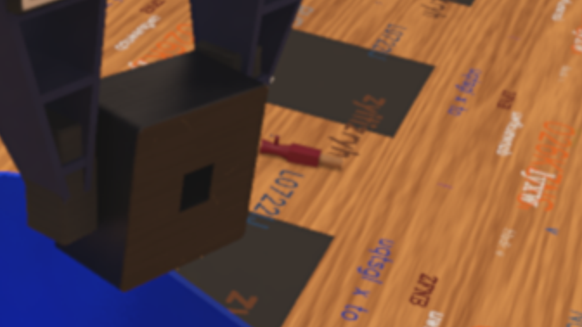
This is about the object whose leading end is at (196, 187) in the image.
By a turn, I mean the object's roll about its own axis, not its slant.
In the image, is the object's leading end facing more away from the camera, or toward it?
Toward
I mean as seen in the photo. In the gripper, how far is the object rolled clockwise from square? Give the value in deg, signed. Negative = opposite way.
4
